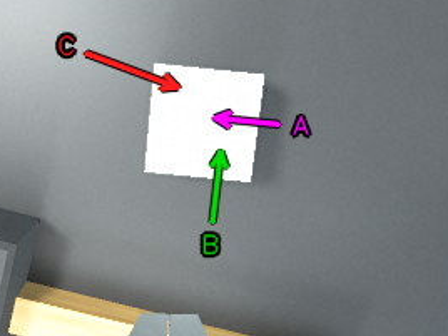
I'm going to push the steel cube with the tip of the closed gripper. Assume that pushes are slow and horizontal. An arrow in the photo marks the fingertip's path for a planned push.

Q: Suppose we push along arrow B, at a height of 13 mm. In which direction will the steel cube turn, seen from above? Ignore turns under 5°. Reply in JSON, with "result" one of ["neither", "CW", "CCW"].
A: {"result": "CCW"}
